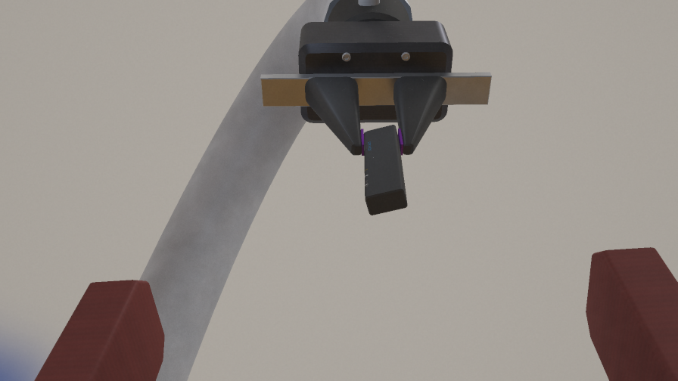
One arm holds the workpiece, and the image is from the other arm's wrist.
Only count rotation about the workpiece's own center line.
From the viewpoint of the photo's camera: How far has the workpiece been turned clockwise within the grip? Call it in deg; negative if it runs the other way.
-15.1

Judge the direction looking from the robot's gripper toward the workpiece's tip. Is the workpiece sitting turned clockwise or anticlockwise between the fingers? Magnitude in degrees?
clockwise, 15.1°

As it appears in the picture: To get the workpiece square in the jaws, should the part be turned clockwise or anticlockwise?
clockwise

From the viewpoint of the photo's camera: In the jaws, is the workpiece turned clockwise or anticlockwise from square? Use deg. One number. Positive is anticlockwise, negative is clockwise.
15.1
